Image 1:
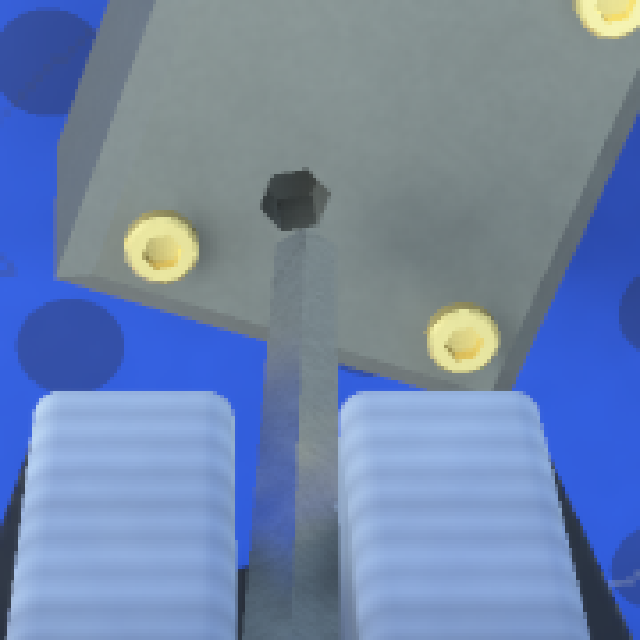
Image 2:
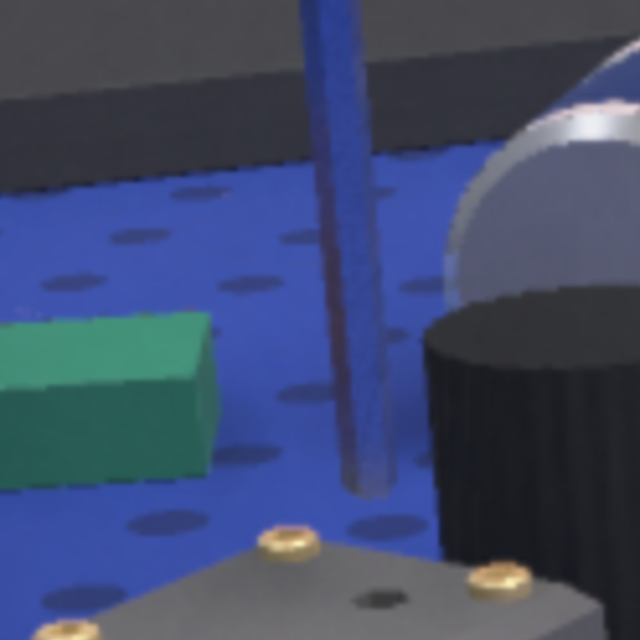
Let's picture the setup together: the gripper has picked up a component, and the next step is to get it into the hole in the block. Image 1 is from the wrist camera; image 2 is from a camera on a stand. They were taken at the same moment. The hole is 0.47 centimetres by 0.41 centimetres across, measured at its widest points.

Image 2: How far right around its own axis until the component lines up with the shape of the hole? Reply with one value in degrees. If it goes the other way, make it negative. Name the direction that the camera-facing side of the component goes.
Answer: -20

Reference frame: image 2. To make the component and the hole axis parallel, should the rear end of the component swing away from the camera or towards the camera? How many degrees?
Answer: 13° away

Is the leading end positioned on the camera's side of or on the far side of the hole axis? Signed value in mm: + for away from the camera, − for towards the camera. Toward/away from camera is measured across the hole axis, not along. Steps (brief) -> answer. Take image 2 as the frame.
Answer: Image 2: leading end at x=370, y=487, hole at x=380, y=599
Image 1: leading end at x=305, y=259, hole at x=294, y=200
Let g be the gap along the axis, d the offset away from image 2's camera, and s the offset to the right in image 2
s ≈ 0.1 mm
In image 2 it looks 8.3 mm out along the axis: 0.95 g + 0.31 d = 8.3
In image 1 it looks 3.7 mm out along the axis: 0.41 g + 0.89 d + 0.18 s = 3.7
Solving: g = 8.7 mm, d = 0.1 mm
Final answer: 0.1
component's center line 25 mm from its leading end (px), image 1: x=301, y=372
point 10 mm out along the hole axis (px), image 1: x=307, y=266
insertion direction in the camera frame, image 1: [-0.05, -0.46, 0.89]
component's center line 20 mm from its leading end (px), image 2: x=349, y=241
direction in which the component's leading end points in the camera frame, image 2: [0.01, 0.80, 0.61]
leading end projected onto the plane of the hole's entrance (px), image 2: x=381, y=599
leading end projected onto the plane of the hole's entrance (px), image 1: x=294, y=202
